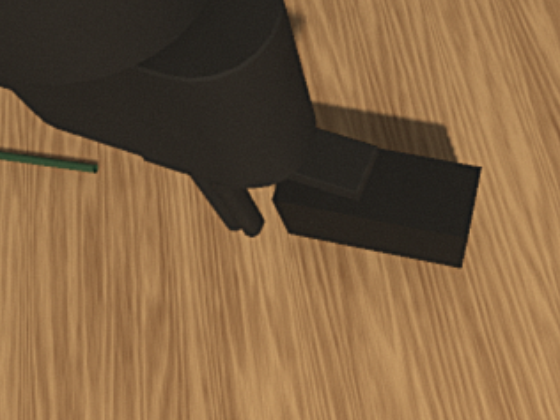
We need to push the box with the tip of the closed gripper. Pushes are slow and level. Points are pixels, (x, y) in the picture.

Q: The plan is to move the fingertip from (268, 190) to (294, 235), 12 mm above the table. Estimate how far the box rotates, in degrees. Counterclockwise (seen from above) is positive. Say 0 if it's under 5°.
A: 17
